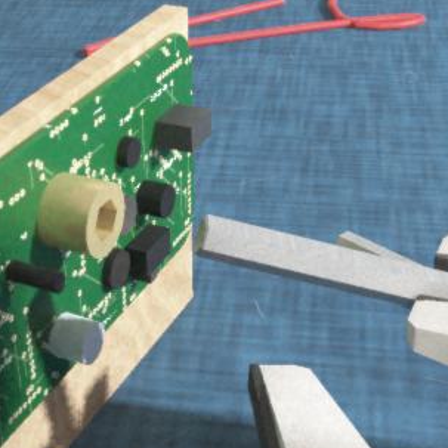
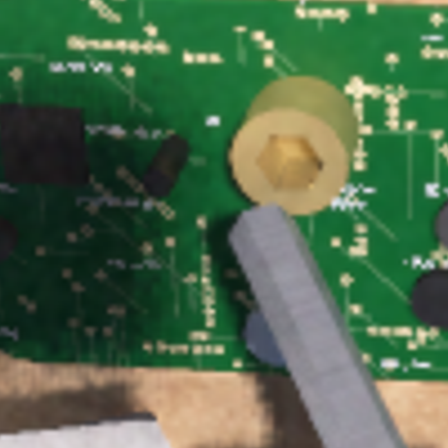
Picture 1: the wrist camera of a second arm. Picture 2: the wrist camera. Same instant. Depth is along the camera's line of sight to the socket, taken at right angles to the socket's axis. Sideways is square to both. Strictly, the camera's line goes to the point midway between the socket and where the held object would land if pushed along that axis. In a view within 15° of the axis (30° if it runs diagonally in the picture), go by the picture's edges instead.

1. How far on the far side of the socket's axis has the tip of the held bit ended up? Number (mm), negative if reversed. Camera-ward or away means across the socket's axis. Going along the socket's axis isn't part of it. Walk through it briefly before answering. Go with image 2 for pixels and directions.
Image 2: tip at [260, 224], socket at [289, 163]
Image 1: tip at [199, 234], socket at [105, 220]
Let g be the gap along the axis, d the offset away from image 2's camera, and s the offset to the right in image 2
s ≈ -0.5 mm
In image 2 it looks 6.6 mm out along the axis: 0.47 g + 0.88 d = 6.6
In image 1 it looks 14.4 mm out along the axis: 0.89 g + 0.09 d + 0.44 s = 14.4
Solving: g = 16.6 mm, d = -1.3 mm
=> -1.3
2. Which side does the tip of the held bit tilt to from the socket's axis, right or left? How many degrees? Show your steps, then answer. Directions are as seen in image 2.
Tip at [260, 224]
20 mm back along its center line: [331, 375]
If it were straight, that would be at [217, 329]
The difference has a component of 124.7 px right
At about 11.27 px/mm, that's 124.7 / 11.27 = 11.1 mm
Its back end leans asin(11.1 / 20) = 34° that way, so its tip points left
=> 34 deg left
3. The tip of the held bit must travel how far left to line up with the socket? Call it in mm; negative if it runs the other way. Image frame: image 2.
-0.5
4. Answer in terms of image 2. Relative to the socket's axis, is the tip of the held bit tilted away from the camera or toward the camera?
toward
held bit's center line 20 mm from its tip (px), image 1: [322, 264]
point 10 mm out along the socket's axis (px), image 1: [161, 233]
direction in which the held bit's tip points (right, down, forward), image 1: [-0.97, -0.23, -0.13]
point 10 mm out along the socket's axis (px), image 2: [273, 206]
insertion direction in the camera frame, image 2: [0.03, -0.51, 0.86]
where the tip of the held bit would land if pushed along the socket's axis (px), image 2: [289, 152]
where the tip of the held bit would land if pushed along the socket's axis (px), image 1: [105, 213]
